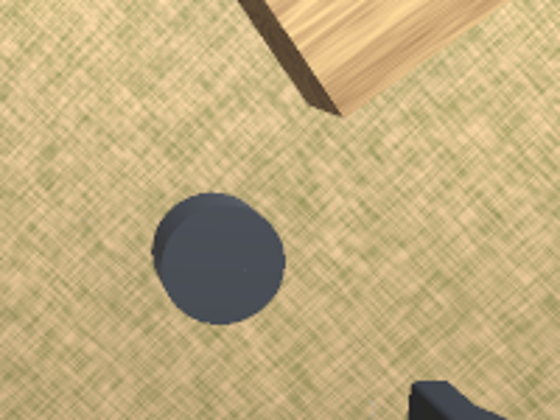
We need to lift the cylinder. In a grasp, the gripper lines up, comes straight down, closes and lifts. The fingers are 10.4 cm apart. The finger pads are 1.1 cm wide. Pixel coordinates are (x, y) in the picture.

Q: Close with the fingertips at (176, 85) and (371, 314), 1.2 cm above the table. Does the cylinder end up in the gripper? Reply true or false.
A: false
